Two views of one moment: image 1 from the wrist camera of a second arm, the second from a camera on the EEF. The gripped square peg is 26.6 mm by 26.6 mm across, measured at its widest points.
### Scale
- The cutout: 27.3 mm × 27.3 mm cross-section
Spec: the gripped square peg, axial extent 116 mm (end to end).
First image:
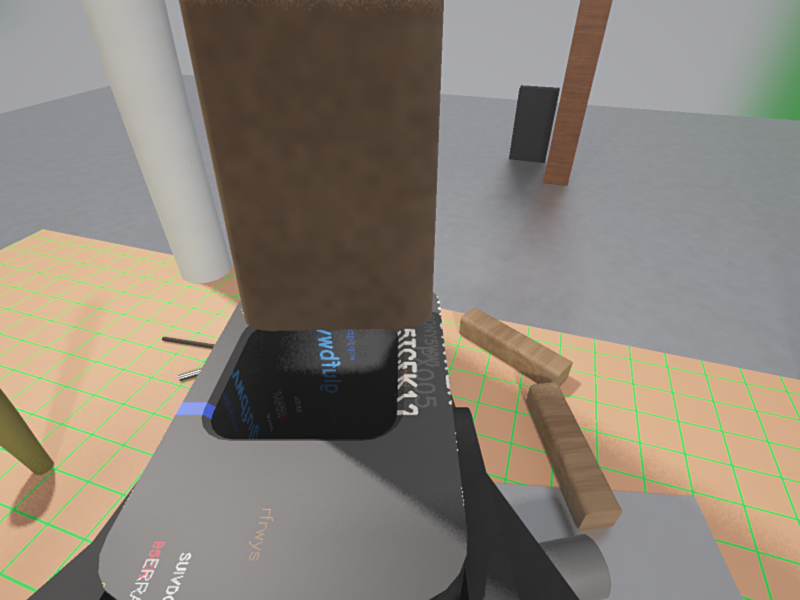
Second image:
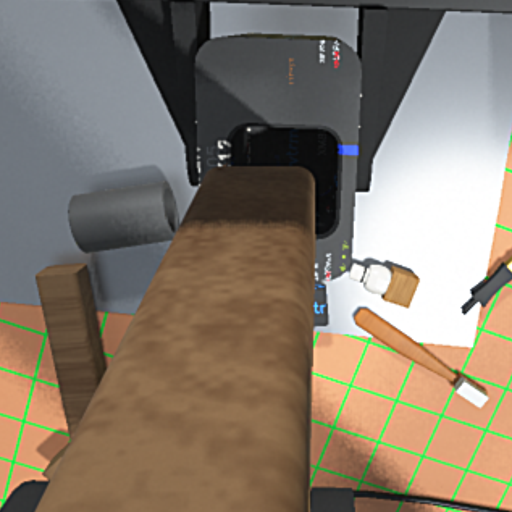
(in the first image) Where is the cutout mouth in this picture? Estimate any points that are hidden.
(314, 367)
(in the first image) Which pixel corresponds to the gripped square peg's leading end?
(345, 285)
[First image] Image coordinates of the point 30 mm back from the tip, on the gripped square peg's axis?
(329, 74)
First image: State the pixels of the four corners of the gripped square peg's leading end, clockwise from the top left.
(279, 255), (421, 253), (435, 328), (236, 331)
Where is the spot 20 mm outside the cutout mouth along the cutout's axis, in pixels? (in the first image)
(297, 258)
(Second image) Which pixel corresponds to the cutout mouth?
(284, 183)
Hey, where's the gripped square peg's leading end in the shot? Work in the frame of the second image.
(260, 219)
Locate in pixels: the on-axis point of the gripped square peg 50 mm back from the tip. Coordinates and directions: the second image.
(238, 317)
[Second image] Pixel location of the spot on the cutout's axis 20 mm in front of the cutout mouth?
(280, 201)
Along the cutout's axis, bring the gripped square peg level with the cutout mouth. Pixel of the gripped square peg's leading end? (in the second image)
(263, 208)
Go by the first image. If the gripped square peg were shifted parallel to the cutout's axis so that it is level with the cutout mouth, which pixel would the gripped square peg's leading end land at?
(350, 341)
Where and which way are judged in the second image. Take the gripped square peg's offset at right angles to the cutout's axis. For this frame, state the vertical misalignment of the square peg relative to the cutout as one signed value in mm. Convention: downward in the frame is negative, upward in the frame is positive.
-6.6 mm
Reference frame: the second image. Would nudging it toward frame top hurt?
No
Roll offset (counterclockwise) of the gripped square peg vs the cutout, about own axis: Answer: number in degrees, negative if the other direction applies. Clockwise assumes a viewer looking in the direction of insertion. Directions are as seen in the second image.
+2
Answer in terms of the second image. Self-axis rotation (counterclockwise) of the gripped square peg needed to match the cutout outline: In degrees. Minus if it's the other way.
-2
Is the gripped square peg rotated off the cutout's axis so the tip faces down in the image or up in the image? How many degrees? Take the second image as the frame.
up, 5°
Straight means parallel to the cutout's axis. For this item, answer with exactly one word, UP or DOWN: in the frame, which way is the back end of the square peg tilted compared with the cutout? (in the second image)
DOWN
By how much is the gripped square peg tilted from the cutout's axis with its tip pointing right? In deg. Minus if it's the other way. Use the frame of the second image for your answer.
0
